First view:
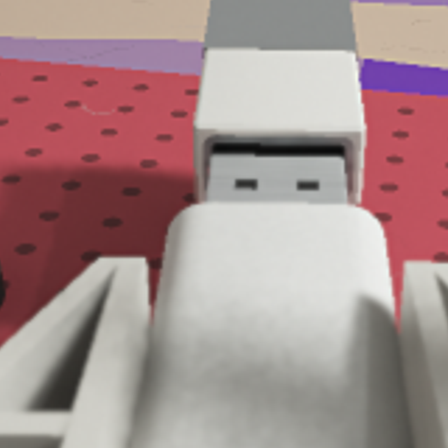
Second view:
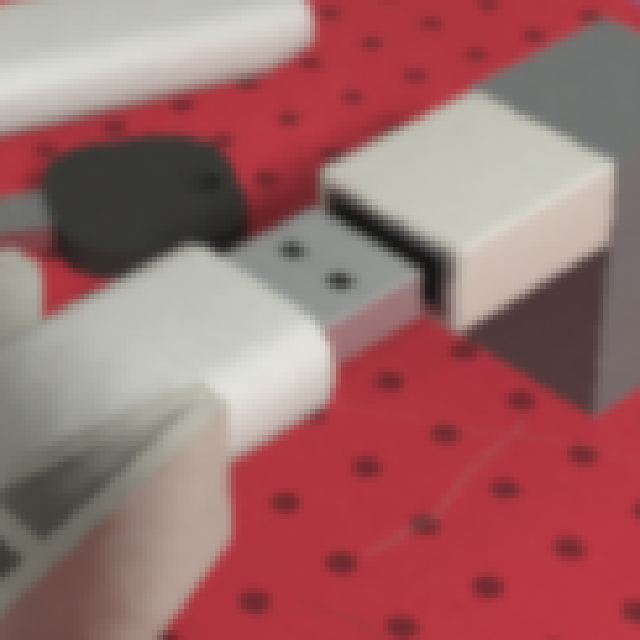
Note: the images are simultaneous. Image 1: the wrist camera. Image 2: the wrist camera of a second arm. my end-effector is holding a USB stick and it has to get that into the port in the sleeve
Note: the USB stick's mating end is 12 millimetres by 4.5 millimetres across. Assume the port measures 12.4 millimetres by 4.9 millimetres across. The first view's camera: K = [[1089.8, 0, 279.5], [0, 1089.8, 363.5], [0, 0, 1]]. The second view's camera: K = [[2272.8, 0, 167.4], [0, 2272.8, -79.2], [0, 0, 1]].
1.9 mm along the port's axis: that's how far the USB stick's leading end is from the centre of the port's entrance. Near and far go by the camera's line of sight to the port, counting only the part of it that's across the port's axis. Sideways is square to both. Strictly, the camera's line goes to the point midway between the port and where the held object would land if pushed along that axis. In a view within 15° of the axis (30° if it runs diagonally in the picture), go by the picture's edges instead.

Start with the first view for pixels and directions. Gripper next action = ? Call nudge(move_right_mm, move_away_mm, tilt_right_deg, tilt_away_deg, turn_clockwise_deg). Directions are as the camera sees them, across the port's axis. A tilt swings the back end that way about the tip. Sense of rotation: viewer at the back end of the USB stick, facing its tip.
nudge(0.1, 0.0, 0, 0, 0)
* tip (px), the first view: (276, 177)
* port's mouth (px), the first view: (278, 167)
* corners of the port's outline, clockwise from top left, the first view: (211, 142), (346, 144), (344, 192), (212, 190)
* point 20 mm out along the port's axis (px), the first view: (277, 285)
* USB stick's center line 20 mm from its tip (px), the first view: (275, 299)
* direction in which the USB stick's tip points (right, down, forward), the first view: [0.00, -0.60, 0.80]
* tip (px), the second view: (367, 260)
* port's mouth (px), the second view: (385, 251)
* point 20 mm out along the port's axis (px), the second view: (198, 356)
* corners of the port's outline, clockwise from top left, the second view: (331, 193), (443, 260), (441, 311), (330, 243)
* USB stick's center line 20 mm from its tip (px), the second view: (177, 366)
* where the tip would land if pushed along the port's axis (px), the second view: (384, 251)
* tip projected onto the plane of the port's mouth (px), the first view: (276, 168)
